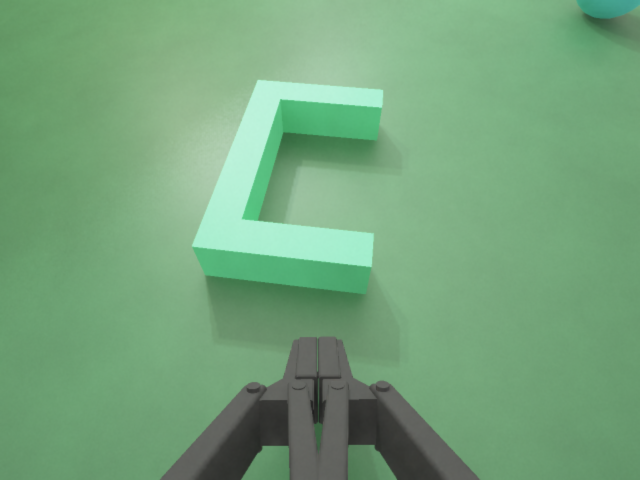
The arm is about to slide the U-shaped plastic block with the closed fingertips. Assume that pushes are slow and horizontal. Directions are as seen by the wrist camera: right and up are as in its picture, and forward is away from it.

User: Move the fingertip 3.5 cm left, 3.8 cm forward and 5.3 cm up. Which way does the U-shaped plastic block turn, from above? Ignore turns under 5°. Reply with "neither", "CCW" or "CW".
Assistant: CW
